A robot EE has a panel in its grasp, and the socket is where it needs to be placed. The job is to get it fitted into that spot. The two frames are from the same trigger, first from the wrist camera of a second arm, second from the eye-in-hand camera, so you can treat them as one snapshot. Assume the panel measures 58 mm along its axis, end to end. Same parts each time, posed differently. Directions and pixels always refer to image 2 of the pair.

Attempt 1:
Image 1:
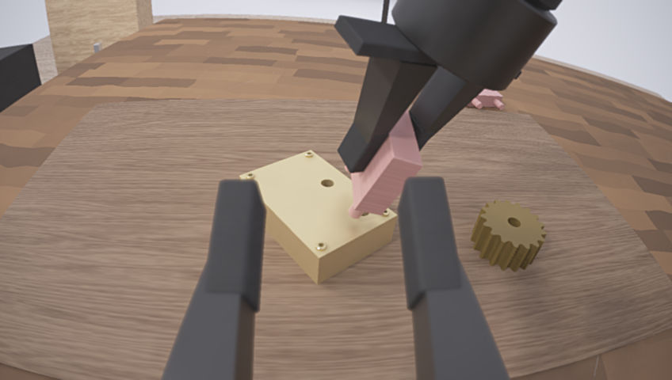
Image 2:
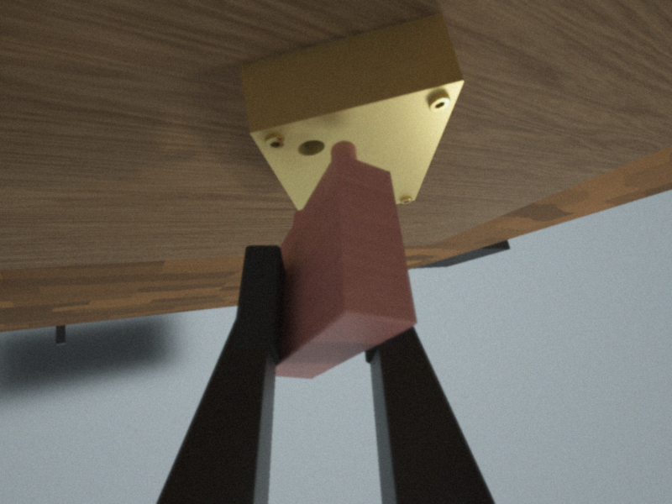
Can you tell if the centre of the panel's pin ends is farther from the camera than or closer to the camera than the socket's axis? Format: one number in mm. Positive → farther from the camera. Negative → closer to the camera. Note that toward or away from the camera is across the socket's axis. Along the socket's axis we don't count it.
-6.3
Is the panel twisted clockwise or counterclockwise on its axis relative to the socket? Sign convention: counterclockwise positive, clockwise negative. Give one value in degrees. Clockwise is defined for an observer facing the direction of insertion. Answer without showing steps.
-33.7
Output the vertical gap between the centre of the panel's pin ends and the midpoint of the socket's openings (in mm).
8.8 mm

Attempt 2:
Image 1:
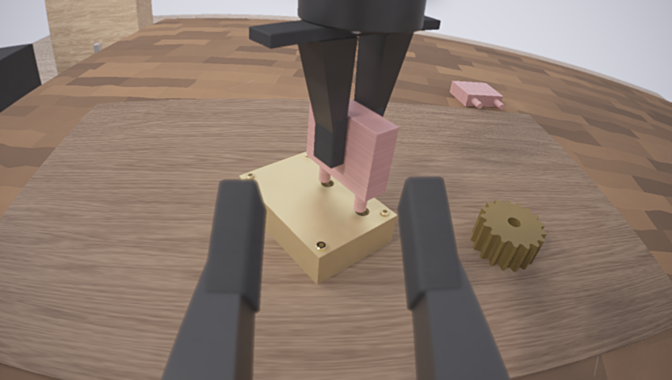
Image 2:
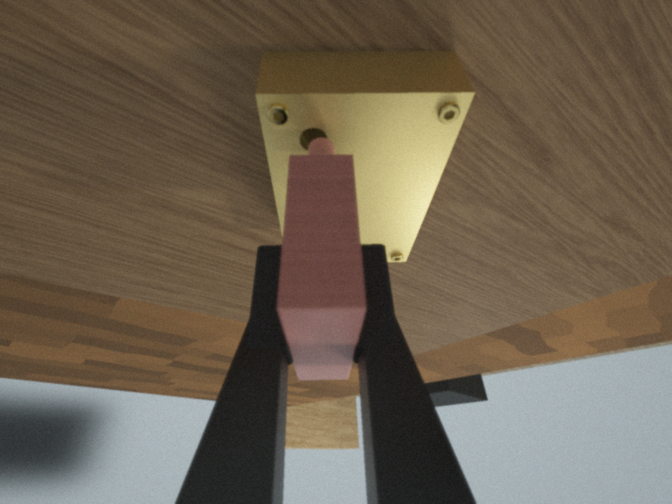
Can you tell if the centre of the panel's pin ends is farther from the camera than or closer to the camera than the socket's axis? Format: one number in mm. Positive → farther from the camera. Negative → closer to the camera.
0.6
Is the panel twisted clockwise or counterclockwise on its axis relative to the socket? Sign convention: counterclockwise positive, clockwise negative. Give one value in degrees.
0.0
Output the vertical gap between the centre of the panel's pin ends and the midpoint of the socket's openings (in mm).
2.9 mm

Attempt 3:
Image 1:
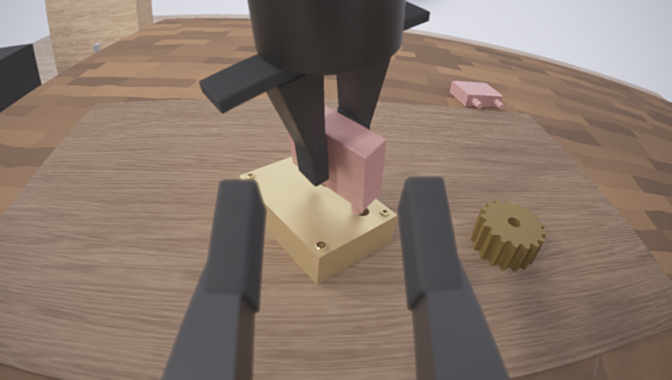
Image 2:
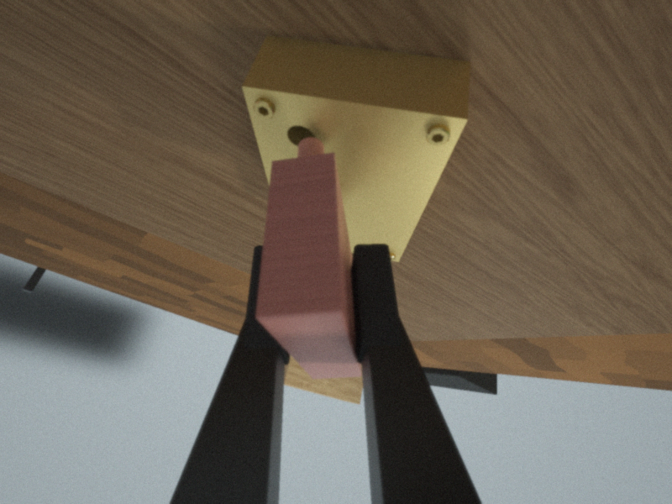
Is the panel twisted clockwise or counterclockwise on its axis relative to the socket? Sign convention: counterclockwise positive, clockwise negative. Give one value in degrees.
9.2
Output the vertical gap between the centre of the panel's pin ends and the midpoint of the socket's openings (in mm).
3.9 mm

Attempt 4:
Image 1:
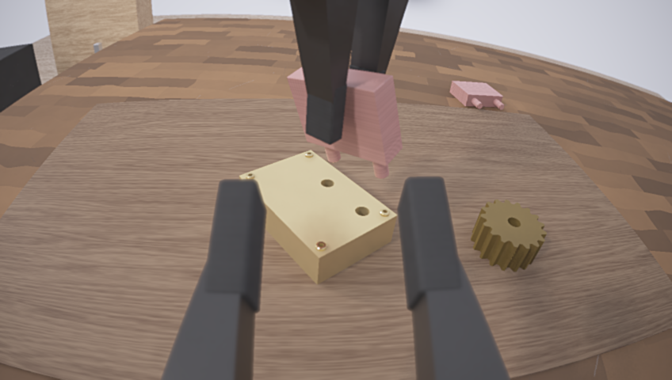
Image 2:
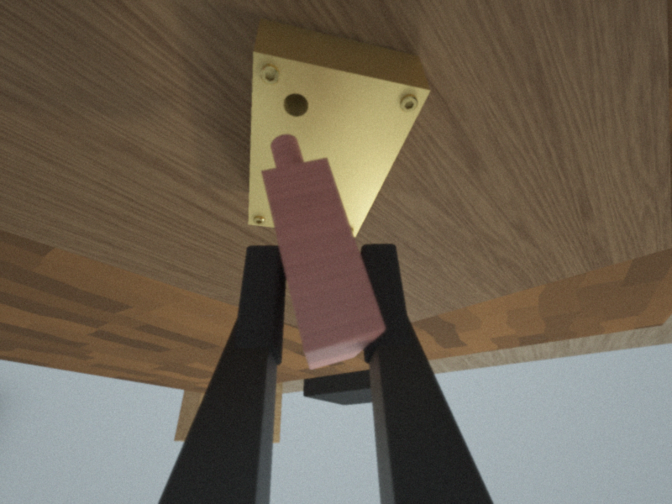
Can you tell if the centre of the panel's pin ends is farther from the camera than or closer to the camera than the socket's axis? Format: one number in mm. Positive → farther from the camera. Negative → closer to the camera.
-7.6
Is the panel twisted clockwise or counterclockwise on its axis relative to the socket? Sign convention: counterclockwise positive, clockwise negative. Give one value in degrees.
12.3
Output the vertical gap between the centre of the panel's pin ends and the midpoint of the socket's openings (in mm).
26.9 mm

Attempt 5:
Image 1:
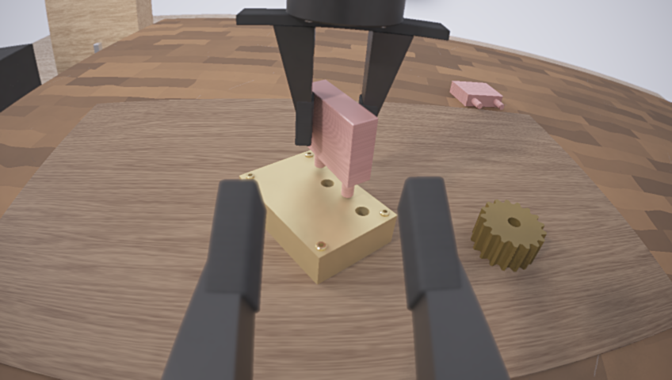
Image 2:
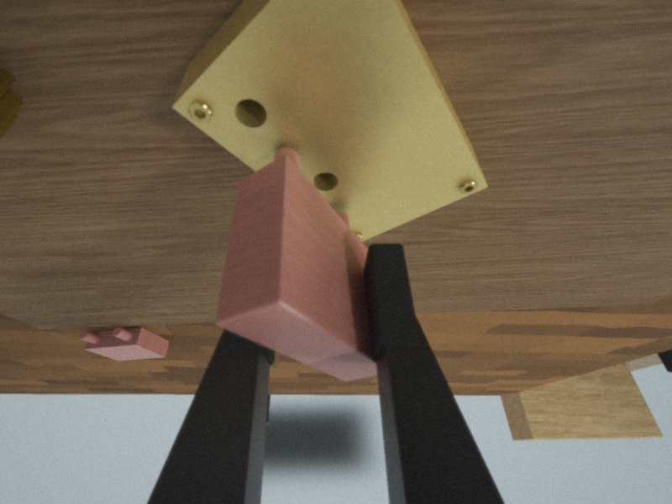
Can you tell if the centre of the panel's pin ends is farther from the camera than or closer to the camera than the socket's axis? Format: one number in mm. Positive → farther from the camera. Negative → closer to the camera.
14.6
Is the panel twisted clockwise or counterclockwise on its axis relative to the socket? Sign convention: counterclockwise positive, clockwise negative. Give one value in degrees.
-6.9
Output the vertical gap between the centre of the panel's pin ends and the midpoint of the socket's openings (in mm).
2.1 mm
